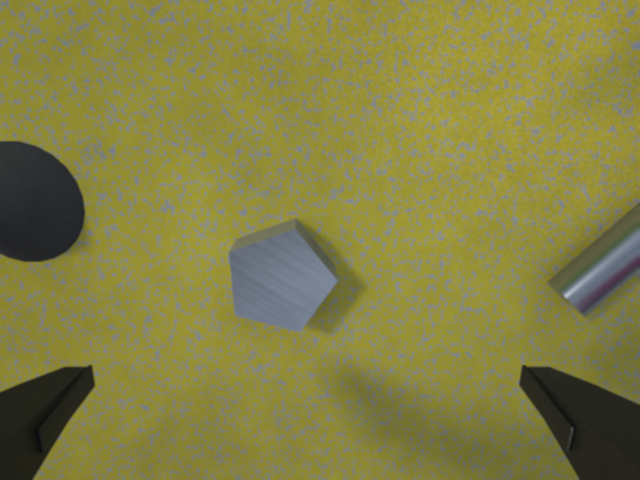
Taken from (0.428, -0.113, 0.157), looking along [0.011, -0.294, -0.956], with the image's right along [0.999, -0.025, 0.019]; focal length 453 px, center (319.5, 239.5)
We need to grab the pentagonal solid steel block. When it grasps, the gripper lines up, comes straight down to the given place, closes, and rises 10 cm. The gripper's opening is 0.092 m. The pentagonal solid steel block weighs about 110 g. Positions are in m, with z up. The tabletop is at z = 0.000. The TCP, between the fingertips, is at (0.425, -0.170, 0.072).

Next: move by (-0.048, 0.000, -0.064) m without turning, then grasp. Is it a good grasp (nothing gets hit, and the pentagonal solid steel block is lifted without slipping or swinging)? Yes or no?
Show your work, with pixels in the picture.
Open fingertips: (40, 274) and (304, 275)
Their height above the table: 0.008 m
Way in: a finger hits the pentagonal solid steel block at (306, 275).
Answer: No
